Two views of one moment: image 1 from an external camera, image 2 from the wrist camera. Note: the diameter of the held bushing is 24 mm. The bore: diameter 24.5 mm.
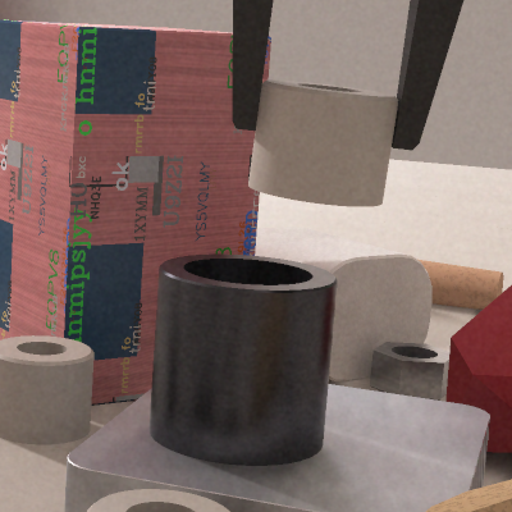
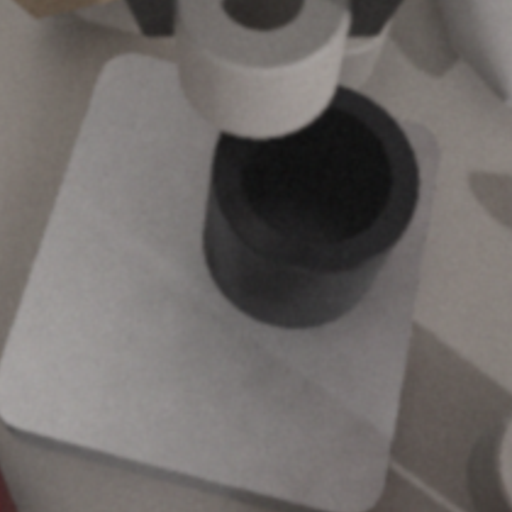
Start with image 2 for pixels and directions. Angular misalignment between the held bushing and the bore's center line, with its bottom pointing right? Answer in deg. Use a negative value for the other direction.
3
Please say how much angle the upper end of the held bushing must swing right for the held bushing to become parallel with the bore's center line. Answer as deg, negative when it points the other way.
3
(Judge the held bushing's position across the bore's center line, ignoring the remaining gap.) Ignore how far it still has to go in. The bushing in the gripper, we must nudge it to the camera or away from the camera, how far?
To the camera, 6.5 mm.
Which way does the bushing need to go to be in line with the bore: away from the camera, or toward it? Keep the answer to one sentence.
It needs to go toward the camera.
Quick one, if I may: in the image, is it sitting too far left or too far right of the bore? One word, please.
left
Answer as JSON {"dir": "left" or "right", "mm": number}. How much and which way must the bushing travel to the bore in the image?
{"dir": "right", "mm": 12.9}
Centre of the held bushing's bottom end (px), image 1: [314, 193]
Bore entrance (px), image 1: [247, 271]
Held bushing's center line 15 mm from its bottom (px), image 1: [327, 110]
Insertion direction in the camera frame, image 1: [-0.05, 0.98, 0.19]
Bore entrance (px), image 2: [316, 171]
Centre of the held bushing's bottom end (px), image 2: [257, 65]
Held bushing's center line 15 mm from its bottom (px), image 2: [261, 10]
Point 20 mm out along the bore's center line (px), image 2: [336, 115]
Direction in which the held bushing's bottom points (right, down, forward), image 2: [0.00, 0.45, 0.89]
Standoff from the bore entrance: 1.69 cm
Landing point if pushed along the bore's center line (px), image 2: [248, 116]
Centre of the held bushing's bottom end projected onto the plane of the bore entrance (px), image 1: [307, 285]
